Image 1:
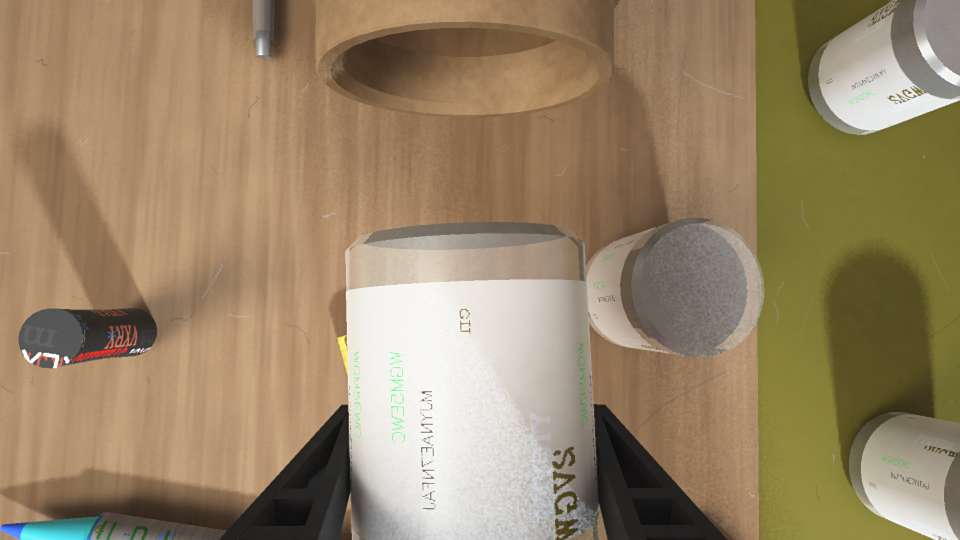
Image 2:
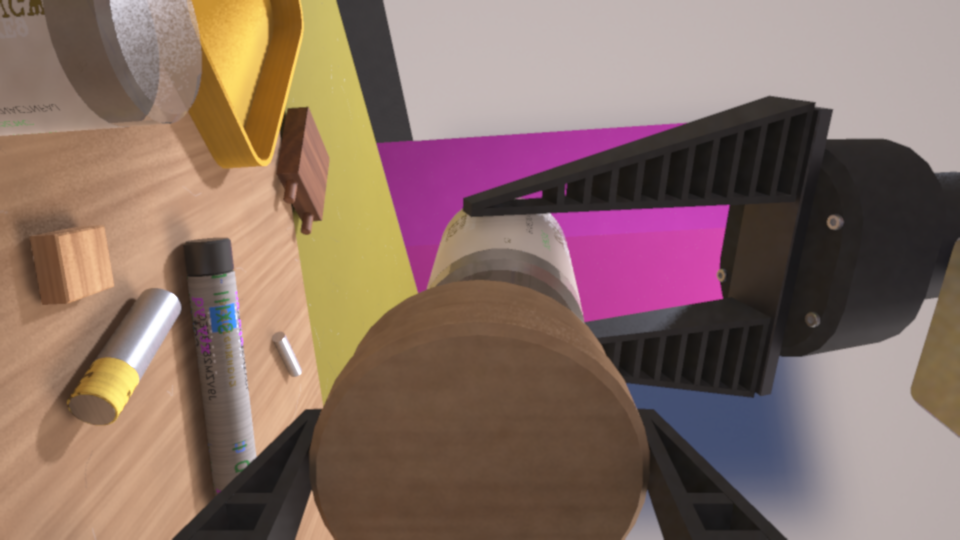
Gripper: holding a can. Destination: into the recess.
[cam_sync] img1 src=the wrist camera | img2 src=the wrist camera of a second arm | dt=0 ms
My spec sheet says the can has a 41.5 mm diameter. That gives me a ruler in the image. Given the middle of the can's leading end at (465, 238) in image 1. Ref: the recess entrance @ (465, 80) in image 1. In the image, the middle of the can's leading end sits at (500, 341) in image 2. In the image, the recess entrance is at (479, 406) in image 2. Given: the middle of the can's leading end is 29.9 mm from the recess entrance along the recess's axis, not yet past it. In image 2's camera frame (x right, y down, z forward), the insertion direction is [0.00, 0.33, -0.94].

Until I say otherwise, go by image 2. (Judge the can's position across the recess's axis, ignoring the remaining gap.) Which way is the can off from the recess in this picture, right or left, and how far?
Right, 5.1 mm
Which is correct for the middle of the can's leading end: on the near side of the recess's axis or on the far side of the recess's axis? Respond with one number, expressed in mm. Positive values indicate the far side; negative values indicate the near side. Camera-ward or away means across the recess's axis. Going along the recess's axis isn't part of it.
0.4
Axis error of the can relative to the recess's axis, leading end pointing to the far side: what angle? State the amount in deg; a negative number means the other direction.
2
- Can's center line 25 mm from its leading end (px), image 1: (470, 381)
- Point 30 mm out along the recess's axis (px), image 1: (465, 240)
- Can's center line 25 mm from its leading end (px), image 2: (502, 298)
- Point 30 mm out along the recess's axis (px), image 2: (479, 340)
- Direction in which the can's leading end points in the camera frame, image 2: [-0.04, 0.37, -0.93]
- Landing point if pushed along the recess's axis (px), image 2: (505, 407)
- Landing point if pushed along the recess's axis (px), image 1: (465, 70)
